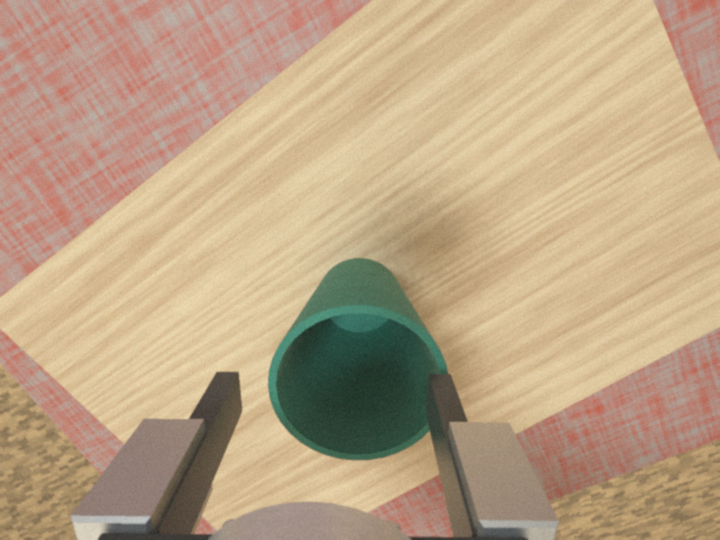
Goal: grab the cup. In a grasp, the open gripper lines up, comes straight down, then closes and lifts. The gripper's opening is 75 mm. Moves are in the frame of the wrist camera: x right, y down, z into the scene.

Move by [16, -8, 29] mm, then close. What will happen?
A finger hits the cup on the way in.

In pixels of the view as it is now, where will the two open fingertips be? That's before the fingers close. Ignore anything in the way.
[292, 355] and [450, 357]

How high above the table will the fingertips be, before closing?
75 mm

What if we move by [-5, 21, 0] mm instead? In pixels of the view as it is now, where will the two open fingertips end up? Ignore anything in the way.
[230, 441] and [414, 443]

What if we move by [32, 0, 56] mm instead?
[329, 359] and [468, 361]

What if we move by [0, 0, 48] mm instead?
[268, 362] and [411, 364]
